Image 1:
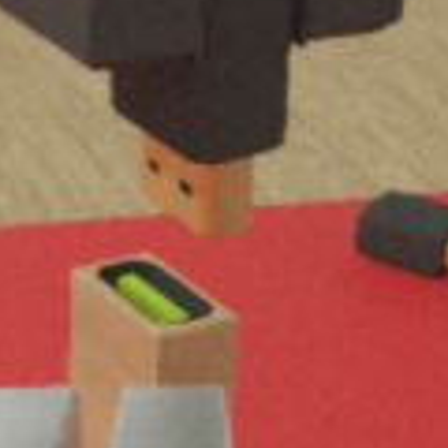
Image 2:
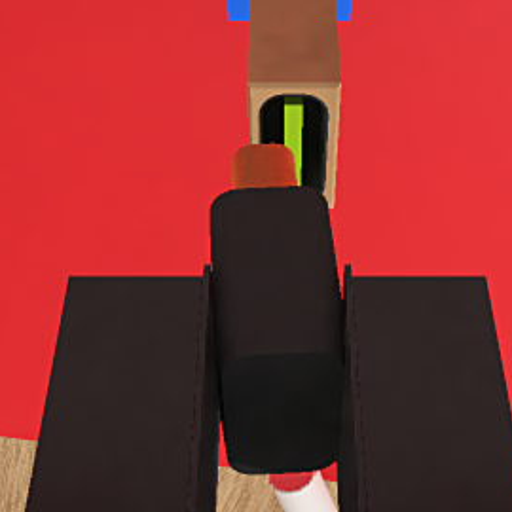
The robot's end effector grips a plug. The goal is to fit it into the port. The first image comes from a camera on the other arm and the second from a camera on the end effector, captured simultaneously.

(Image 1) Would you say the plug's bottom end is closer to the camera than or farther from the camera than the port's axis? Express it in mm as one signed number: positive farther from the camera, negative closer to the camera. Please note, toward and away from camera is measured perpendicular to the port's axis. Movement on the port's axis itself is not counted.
0

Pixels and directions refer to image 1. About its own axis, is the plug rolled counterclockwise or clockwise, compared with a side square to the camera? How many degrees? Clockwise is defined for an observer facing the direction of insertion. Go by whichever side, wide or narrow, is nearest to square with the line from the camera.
33.6° counterclockwise

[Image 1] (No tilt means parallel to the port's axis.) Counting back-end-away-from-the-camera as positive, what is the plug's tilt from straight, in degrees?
-3.0 degrees

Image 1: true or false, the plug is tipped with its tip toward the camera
false

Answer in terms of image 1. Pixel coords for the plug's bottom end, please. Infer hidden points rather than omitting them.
[194, 208]

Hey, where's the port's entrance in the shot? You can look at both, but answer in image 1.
[154, 291]

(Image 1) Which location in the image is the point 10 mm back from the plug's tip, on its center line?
[196, 123]

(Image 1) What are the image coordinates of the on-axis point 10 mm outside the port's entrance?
[158, 209]

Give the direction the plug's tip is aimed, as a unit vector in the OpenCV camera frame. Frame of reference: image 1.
[-0.03, 0.82, 0.57]

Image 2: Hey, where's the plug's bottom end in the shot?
[263, 197]

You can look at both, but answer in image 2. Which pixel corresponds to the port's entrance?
[293, 151]

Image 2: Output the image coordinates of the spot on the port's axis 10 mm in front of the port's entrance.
[293, 209]

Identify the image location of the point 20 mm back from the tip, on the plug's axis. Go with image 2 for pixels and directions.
[275, 331]

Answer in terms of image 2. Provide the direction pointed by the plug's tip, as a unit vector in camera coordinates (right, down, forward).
[-0.07, -0.77, 0.64]

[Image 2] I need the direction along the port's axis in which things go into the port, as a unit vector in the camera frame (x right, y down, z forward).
[0.00, -0.78, 0.63]

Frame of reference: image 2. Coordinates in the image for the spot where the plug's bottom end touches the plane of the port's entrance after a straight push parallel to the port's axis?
[264, 137]

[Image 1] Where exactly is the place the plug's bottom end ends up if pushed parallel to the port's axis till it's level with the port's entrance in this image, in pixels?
[189, 292]
